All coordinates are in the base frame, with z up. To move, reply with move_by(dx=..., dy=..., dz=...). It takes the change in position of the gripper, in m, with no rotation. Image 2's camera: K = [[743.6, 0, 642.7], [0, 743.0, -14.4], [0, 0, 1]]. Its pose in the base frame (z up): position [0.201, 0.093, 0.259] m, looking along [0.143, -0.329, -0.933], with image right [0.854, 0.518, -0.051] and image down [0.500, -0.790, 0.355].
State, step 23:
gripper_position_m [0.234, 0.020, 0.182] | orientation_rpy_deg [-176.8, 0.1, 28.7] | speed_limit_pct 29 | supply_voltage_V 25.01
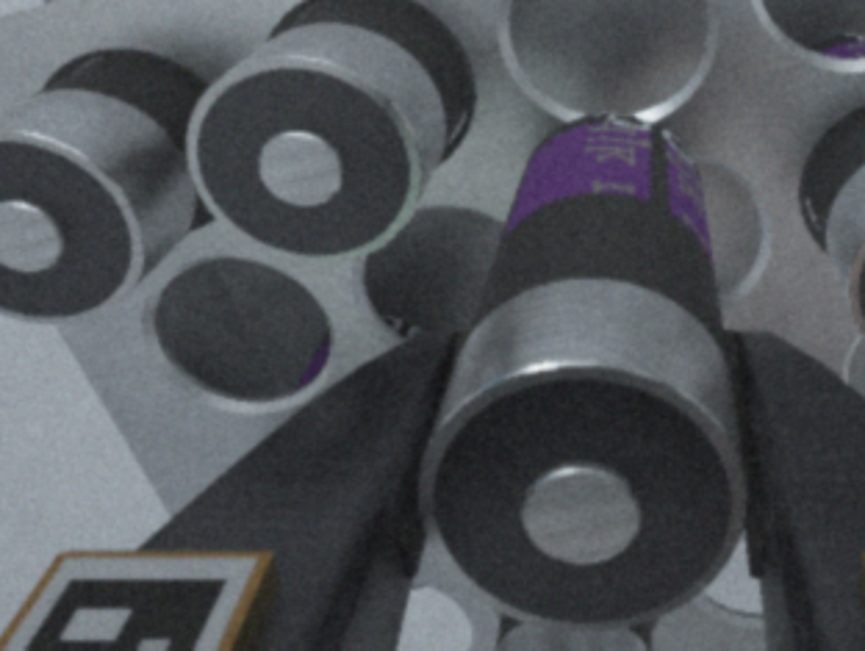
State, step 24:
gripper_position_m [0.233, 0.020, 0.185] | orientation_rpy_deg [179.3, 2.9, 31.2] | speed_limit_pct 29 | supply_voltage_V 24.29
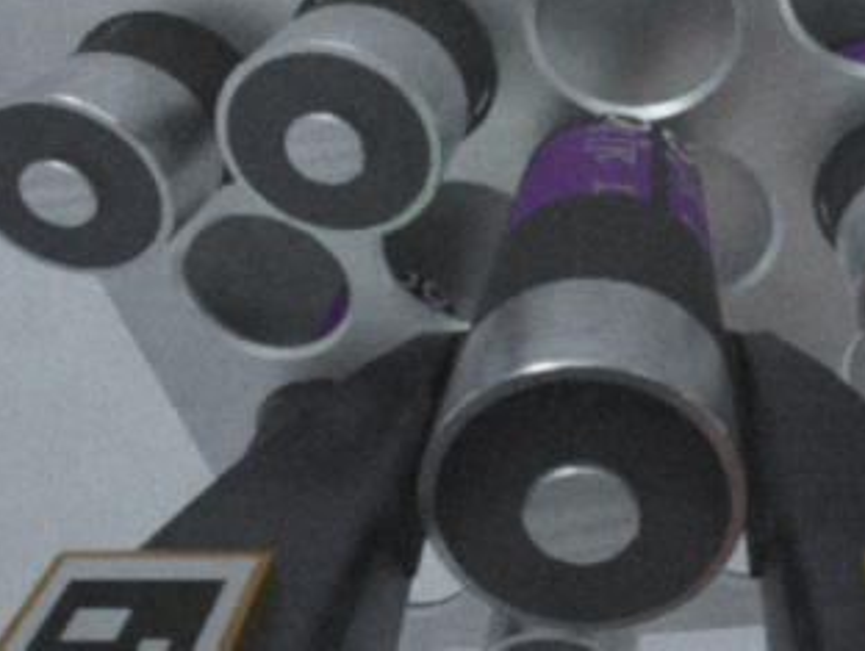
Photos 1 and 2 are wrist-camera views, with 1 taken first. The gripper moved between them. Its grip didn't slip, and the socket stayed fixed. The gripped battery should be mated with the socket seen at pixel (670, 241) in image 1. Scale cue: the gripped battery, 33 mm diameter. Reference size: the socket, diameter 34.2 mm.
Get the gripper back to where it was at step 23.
move_by(dx=0.001, dy=0.000, dz=-0.003)
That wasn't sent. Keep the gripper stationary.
move_by(dx=0.000, dy=0.000, dz=0.000)
